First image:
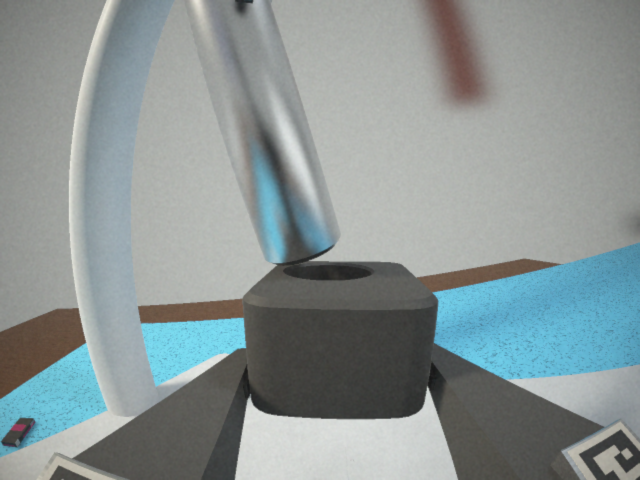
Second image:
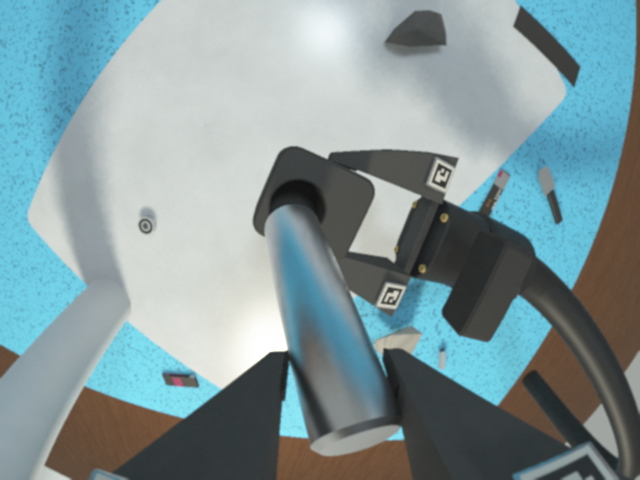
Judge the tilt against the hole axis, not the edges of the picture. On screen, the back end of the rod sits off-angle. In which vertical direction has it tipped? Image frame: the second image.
Down
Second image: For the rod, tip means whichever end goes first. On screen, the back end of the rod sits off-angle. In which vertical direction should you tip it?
Up
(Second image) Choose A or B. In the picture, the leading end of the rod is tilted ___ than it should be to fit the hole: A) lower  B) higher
B
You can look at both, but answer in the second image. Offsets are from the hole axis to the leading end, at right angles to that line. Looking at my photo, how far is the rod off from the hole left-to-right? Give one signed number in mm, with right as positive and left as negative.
-4 mm
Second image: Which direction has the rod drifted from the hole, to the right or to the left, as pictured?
It has drifted to the left.
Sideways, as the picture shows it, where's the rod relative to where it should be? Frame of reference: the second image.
Too far left
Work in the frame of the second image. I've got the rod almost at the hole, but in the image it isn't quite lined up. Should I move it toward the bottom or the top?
top
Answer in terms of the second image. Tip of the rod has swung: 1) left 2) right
1
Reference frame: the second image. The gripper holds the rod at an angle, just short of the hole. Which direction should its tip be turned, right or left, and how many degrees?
Right, 5.7 degrees
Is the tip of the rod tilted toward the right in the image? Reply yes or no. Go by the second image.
no
